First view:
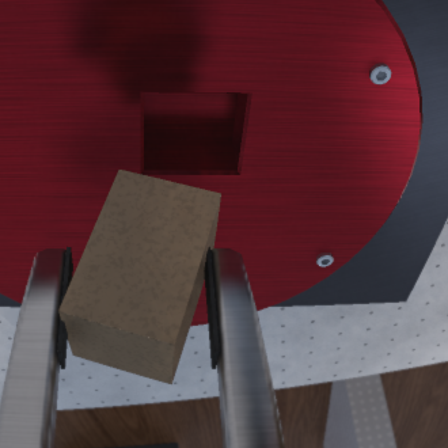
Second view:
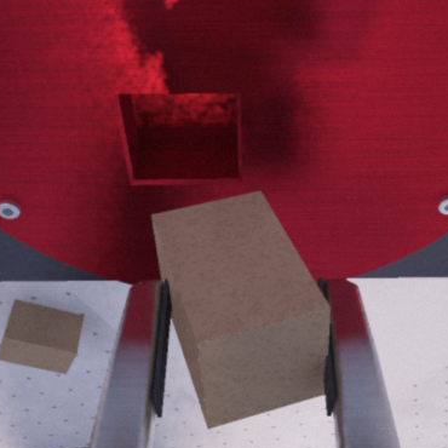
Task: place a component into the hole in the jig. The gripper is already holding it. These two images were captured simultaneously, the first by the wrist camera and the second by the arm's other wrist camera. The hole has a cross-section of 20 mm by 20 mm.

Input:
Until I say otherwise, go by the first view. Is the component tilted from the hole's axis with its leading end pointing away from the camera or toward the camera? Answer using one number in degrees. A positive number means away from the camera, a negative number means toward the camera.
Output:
-8
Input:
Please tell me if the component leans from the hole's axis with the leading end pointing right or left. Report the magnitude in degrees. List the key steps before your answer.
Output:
Leading end at [169, 211]
20 mm back along its center line: [132, 312]
If it were straight, that would be at [173, 306]
The difference has a component of 42.2 px left
At about 6.52 px/mm, that's 42.2 / 6.52 = 6.5 mm
Its tail end leans asin(6.5 / 20) = 19° that way, so its leading end points right
Answer: Right, 19 degrees
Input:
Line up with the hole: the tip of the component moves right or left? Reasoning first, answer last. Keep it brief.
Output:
Leading end at [169, 211], hole at [193, 135]
Gap along the axis ≈ 23.0 mm
Pushed straight in, it lands at [164, 128]
Its miss has a component of 28.3 px left
Scale that way ≈ 5.0 px/mm
Offset = 28.3 / 5.0 = 5.7 mm
Answer: Right
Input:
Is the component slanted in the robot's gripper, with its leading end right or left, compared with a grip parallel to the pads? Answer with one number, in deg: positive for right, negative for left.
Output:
+18
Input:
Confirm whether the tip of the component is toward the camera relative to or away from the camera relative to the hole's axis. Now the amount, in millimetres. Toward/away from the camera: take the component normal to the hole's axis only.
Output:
Toward, 2.4 mm
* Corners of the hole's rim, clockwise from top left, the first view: [144, 94], [248, 95], [237, 172], [143, 172]
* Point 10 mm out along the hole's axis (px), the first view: [197, 168]
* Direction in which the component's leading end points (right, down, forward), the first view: [0.31, -0.78, 0.55]
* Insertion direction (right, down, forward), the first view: [0.00, -0.70, 0.71]
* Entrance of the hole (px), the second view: [181, 141]
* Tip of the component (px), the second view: [211, 245]
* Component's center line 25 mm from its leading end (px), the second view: [262, 360]
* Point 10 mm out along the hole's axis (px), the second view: [178, 181]
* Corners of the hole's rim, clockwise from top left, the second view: [117, 97], [236, 96], [238, 181], [133, 182]
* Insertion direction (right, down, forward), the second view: [0.00, -0.75, 0.67]
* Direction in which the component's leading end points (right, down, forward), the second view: [-0.31, -0.58, 0.75]
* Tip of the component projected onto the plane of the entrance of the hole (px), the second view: [215, 148]
